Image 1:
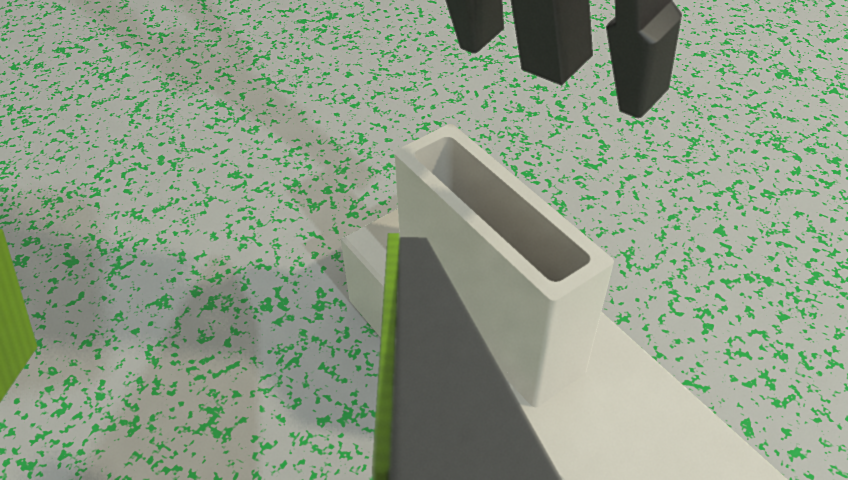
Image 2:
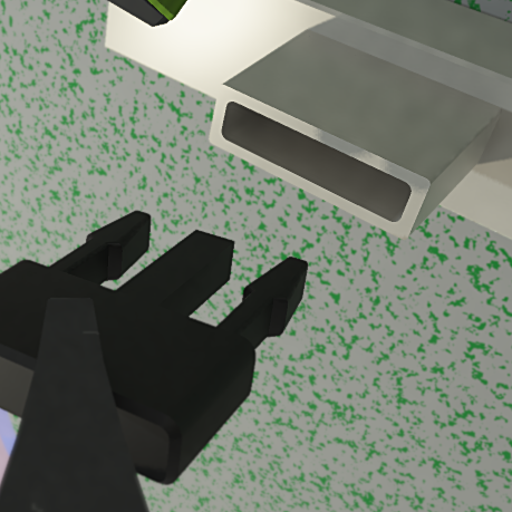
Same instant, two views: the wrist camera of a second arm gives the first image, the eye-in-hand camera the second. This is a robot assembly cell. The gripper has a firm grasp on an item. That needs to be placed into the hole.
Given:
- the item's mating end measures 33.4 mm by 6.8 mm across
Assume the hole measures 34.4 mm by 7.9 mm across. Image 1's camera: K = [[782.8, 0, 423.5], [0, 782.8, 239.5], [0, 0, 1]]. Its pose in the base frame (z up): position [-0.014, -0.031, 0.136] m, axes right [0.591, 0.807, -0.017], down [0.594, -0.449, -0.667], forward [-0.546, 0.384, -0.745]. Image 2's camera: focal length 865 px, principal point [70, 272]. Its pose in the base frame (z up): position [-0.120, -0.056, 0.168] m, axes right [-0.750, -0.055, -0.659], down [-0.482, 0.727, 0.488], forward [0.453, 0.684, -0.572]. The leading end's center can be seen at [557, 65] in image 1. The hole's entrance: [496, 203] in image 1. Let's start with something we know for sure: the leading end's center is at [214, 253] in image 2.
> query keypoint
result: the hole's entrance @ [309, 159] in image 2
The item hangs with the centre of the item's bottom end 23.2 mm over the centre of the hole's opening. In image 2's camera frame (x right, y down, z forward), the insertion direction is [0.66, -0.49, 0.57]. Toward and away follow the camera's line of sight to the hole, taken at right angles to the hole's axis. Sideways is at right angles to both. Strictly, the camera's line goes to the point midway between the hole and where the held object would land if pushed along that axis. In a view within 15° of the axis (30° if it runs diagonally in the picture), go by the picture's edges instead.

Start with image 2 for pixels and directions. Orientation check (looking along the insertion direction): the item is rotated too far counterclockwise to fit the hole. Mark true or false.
True
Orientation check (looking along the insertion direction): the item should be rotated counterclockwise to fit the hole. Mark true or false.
False
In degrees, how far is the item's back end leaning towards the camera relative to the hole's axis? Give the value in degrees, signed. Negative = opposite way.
12
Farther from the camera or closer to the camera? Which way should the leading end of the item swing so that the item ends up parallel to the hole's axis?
Closer
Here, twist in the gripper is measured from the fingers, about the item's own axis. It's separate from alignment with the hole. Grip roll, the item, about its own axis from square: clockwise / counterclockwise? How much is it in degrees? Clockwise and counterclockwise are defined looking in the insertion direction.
Counterclockwise, 6°
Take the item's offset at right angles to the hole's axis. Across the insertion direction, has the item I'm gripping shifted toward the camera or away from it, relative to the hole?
It has shifted away from the camera.
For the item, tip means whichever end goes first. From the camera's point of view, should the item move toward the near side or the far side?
Toward the near side.
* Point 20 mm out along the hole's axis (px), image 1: [504, 98]
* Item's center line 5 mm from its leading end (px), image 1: [553, 35]
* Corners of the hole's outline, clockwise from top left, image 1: [410, 153], [448, 134], [594, 259], [554, 285]
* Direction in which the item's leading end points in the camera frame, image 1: [0.22, 0.62, 0.75]
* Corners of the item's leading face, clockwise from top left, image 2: [134, 209], [309, 261], [301, 301], [131, 246]
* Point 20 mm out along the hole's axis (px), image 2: [244, 213]
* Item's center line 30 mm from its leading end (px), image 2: [112, 337]
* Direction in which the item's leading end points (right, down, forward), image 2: [0.57, -0.39, 0.72]
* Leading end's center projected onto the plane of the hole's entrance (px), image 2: [289, 189]
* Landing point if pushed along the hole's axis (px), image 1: [541, 189]
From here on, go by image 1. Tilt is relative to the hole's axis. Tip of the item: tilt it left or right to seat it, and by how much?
Left by 11°
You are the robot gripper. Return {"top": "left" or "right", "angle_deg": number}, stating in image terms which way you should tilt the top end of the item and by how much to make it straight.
{"top": "right", "angle_deg": 11}
